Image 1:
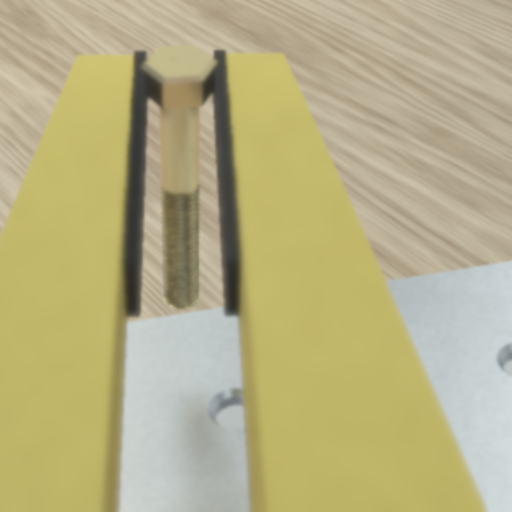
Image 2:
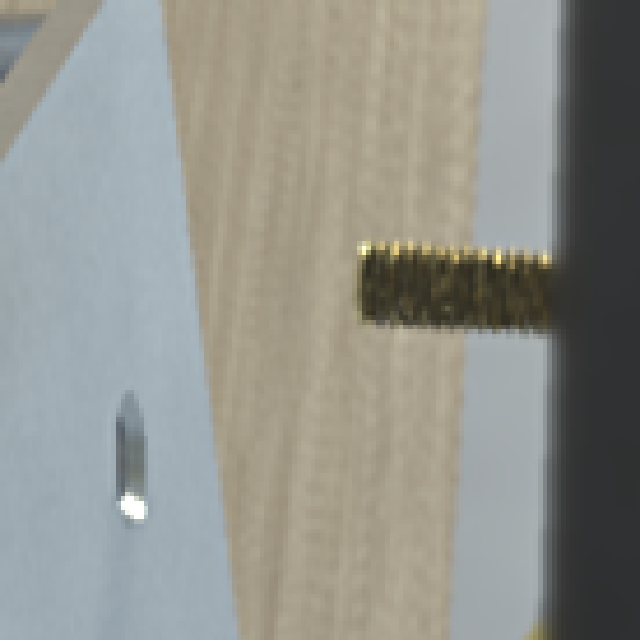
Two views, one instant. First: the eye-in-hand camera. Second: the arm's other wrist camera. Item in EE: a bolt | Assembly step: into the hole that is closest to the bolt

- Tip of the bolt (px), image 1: [181, 297]
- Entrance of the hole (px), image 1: [235, 408]
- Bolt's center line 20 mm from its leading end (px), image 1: [180, 183]
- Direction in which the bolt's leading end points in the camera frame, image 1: [0.01, 0.81, 0.58]
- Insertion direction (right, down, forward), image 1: [0.10, 0.85, 0.52]
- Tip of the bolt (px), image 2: [361, 282]
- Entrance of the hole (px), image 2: [131, 459]
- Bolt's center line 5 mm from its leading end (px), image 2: [452, 288]
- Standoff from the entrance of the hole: 11.0 mm
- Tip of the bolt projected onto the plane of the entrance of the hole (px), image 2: [159, 291]
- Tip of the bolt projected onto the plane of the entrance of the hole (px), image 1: [188, 356]
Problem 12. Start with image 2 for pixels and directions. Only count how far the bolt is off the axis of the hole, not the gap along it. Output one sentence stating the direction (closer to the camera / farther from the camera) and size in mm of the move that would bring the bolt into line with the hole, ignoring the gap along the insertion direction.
Move it 8.1 mm closer to the camera.
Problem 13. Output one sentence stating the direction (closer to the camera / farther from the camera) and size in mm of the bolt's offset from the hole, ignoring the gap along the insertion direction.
The bolt is 8.1 mm farther from the camera.
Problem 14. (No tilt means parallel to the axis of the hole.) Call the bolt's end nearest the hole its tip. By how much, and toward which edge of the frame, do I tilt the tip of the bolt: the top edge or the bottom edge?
6° toward the bottom edge
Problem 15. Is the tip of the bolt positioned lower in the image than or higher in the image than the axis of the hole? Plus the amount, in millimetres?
Higher, 8.9 mm
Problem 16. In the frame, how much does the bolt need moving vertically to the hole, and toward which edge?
8.9 mm, toward the bottom edge
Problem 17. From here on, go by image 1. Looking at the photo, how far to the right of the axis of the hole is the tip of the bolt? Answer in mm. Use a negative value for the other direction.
-5.5
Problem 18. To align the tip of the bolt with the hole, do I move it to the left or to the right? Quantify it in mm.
Right, 5.5 mm
